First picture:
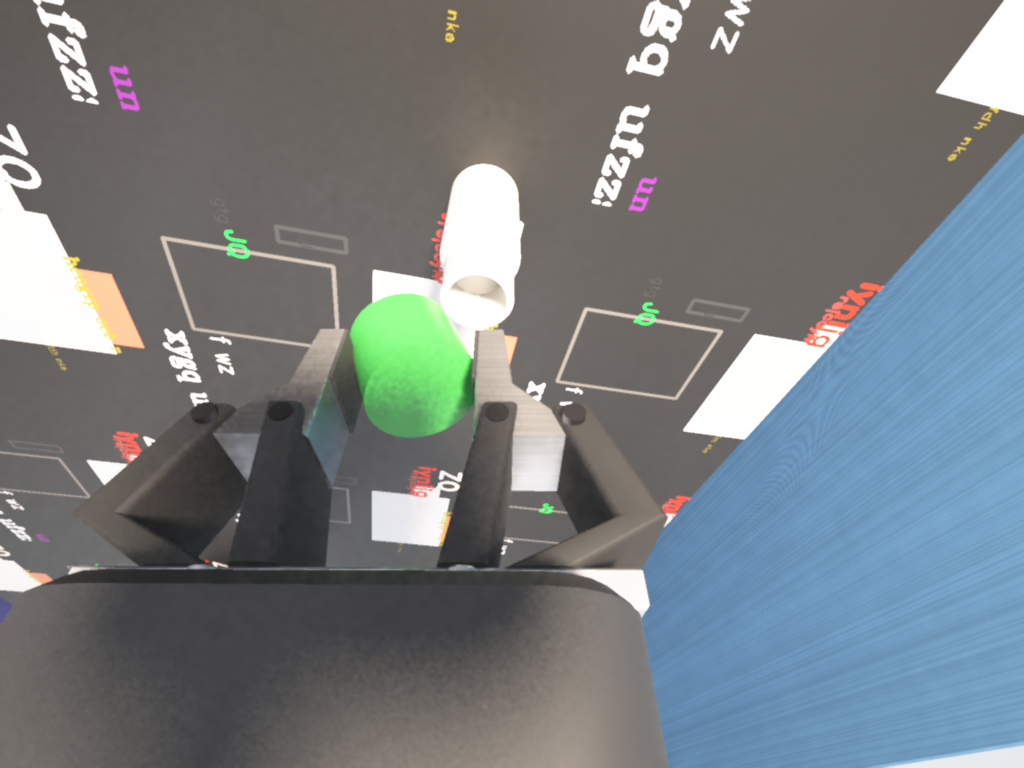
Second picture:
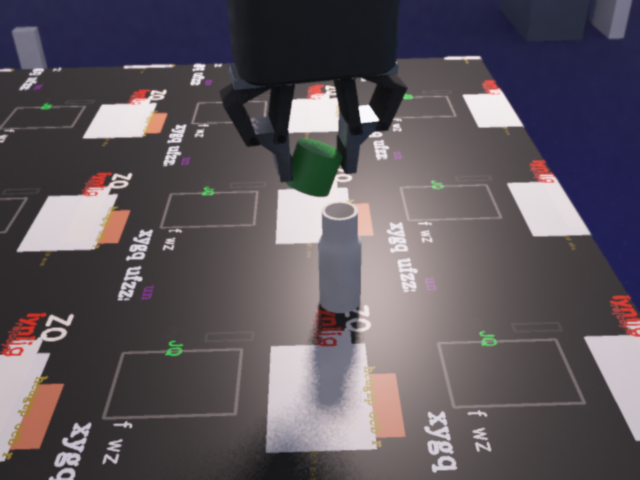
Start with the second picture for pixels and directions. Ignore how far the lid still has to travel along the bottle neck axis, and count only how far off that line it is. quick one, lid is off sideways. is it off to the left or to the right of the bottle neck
to the left
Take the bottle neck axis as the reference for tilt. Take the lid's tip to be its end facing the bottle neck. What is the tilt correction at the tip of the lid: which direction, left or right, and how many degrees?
Right, 20.0°
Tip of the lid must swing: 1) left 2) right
2
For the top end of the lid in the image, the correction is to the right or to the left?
left
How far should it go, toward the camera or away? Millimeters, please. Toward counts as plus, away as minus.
-3.5 mm
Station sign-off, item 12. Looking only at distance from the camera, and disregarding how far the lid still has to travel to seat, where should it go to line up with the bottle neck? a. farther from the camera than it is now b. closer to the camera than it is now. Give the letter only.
a
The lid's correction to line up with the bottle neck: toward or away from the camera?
Away
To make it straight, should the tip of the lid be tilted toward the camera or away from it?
The tip should be tilted 10.7° away from the camera.
